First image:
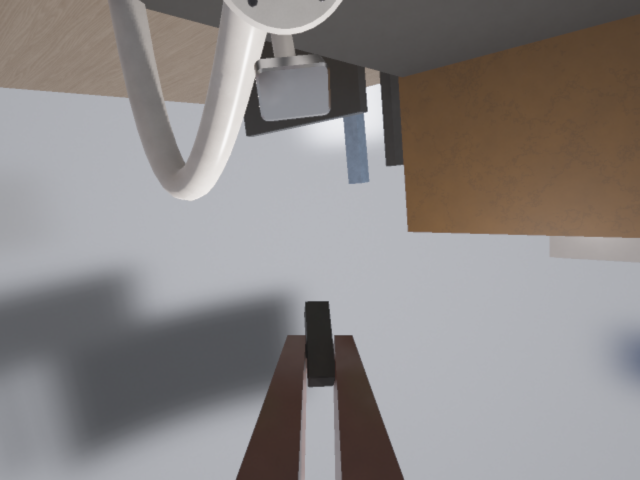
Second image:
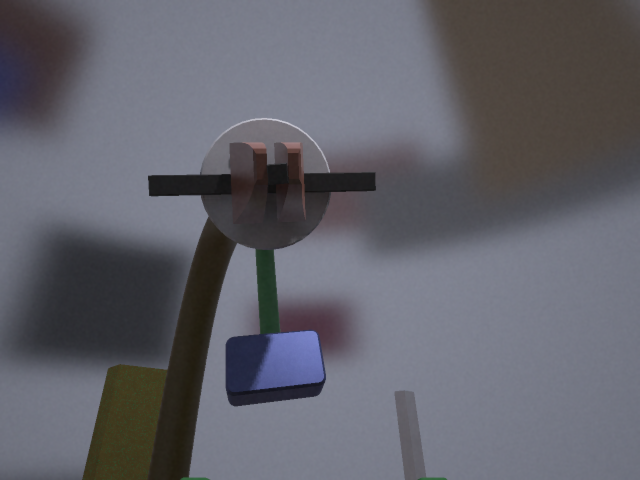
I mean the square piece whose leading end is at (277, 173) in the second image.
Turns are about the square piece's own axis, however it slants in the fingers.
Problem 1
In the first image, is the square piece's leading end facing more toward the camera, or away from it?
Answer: away
